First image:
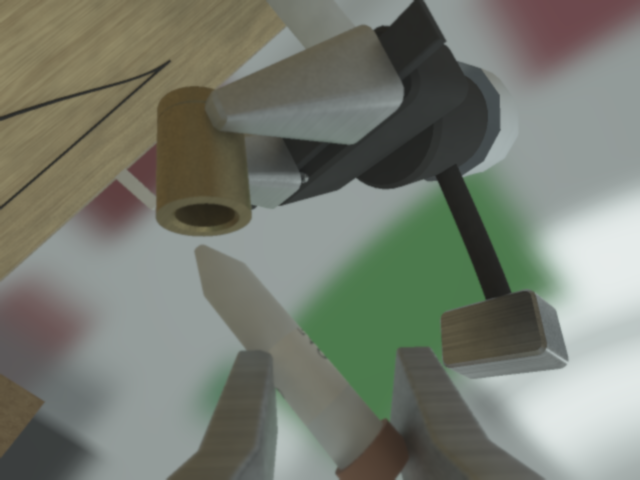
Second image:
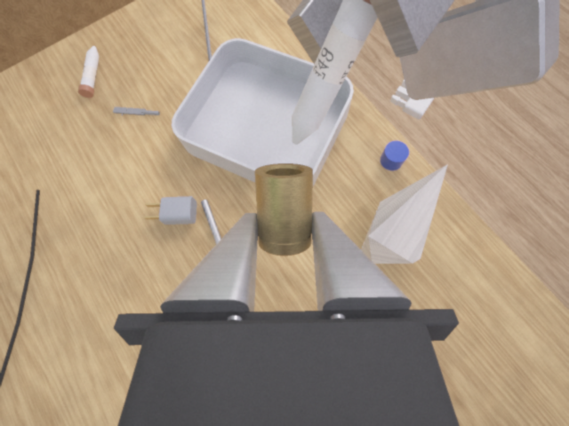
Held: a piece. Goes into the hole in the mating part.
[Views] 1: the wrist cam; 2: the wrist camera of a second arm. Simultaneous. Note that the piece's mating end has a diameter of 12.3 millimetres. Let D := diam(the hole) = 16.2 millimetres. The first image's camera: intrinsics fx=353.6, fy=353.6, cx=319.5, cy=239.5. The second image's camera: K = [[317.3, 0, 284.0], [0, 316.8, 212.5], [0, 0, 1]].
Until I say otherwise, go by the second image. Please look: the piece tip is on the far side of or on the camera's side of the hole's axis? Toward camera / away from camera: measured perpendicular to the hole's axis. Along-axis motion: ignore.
Far side

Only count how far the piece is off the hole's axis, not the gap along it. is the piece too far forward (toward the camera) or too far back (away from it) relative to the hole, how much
too far back, 4.2 mm

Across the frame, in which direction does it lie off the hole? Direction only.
right

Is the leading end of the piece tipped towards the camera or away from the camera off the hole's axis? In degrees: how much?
Away, 26 degrees

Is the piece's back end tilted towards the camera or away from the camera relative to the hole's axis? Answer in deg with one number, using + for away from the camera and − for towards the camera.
-26

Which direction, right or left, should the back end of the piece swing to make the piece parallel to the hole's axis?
Left

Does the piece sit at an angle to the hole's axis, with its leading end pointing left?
Yes

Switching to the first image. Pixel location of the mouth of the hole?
[205, 218]

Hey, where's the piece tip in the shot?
[199, 248]

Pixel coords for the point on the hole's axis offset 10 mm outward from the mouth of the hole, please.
[207, 252]

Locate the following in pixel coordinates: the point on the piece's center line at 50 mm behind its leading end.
[334, 413]

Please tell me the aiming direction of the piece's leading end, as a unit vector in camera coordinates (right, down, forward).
[-0.67, -0.68, 0.29]

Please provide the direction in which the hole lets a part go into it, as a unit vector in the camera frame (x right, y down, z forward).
[-0.15, -0.92, 0.35]

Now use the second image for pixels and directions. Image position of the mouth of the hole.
[283, 170]

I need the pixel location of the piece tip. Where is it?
[295, 142]

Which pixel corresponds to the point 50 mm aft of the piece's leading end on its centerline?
[353, 23]

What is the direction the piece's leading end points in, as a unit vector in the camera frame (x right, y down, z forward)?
[-0.36, 0.62, 0.70]

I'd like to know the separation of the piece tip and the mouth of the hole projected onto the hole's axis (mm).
11.3 mm

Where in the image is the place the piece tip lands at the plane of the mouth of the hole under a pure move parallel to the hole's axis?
[295, 167]

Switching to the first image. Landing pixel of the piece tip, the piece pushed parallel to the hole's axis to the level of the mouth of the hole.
[198, 208]

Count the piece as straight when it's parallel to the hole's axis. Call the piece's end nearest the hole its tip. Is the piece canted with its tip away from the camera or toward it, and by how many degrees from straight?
Tip away from the camera, 12°

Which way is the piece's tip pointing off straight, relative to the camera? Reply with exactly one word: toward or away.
away
